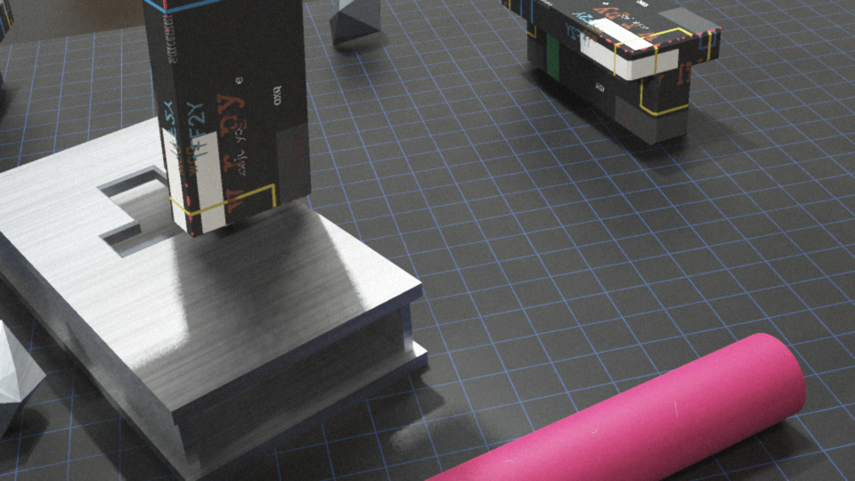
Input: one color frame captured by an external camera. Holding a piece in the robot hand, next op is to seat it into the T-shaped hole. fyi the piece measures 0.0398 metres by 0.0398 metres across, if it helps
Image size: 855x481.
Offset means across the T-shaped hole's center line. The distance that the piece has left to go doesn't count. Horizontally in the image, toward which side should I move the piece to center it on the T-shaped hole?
The left.

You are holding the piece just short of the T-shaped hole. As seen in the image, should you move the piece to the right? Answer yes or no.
No

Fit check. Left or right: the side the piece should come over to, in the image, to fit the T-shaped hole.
Left

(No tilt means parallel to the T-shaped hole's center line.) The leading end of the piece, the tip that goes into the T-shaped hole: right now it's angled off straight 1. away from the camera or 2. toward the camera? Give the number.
1

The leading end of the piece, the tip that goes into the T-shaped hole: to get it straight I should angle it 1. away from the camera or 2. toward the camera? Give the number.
2

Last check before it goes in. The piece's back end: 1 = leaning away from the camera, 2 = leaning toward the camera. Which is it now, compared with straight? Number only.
2

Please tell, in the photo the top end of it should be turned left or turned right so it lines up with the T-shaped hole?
left

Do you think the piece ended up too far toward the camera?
Yes
